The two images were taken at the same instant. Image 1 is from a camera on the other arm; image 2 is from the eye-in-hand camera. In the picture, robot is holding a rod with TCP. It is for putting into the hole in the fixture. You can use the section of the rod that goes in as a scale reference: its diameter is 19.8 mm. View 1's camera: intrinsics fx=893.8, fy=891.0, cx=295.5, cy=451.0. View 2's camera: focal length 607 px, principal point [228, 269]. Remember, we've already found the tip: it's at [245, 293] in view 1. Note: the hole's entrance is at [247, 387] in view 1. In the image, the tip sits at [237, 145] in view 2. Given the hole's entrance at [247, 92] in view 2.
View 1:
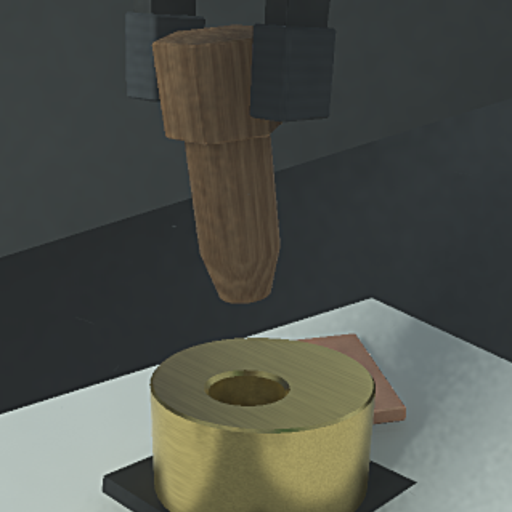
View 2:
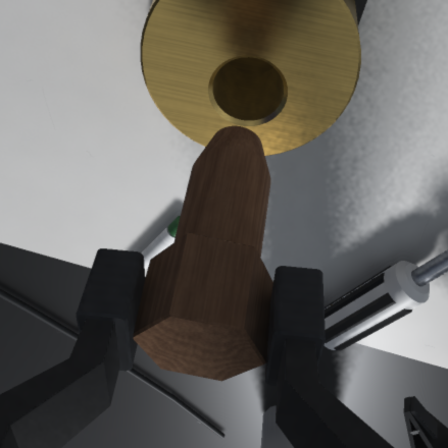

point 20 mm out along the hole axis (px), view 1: [247, 316]
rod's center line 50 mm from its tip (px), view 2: [206, 309]
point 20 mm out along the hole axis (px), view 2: [243, 133]
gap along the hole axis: 25.7 mm
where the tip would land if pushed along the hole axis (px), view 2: [243, 91]
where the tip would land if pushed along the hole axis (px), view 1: [244, 385]
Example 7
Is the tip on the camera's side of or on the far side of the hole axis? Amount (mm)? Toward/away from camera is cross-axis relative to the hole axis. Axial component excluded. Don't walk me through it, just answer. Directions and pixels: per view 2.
camera's side, 0.3 mm
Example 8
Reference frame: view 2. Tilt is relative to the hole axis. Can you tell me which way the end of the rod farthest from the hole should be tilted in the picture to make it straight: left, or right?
Right
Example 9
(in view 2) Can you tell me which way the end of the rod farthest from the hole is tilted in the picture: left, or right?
Left
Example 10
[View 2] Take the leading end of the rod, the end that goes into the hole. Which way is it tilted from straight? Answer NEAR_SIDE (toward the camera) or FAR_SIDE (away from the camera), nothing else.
NEAR_SIDE
